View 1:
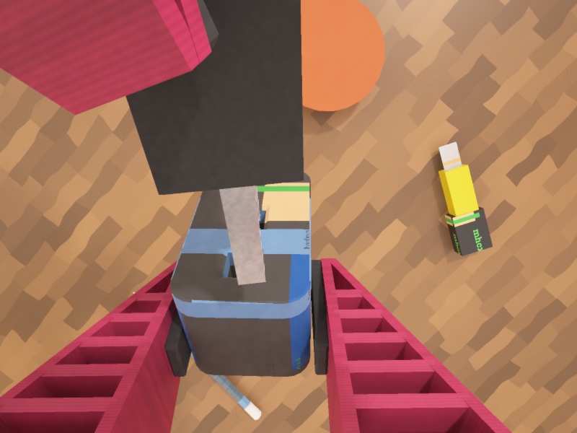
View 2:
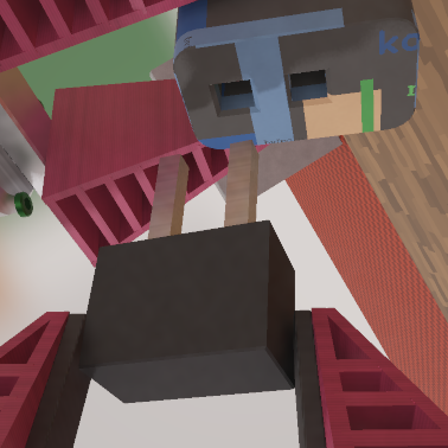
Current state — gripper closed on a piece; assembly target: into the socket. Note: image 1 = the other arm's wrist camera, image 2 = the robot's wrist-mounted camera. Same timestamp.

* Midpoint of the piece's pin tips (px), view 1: (249, 241)
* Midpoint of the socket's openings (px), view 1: (245, 237)
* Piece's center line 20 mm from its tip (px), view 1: (231, 117)
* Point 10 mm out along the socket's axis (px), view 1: (239, 193)
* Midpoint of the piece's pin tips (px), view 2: (208, 156)
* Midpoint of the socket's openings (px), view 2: (271, 93)
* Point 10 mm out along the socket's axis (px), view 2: (273, 139)
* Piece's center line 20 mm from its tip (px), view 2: (198, 261)
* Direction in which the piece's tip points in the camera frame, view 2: [0.04, -0.83, 0.56]
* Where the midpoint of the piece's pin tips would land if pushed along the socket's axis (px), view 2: (210, 114)
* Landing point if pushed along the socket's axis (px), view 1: (255, 283)

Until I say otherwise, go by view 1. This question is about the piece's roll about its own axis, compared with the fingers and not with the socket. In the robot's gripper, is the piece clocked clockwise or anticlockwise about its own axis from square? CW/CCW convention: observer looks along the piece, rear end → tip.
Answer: Anticlockwise

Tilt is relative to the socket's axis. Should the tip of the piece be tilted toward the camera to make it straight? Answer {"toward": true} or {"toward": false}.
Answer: {"toward": true}

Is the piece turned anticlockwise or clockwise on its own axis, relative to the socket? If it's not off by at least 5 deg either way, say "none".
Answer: Anticlockwise

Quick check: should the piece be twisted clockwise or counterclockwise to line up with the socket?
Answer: clockwise

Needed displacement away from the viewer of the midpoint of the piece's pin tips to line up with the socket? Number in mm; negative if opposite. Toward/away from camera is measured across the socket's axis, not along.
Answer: 11.1

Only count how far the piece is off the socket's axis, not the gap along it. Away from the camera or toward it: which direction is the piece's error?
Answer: Toward the camera.
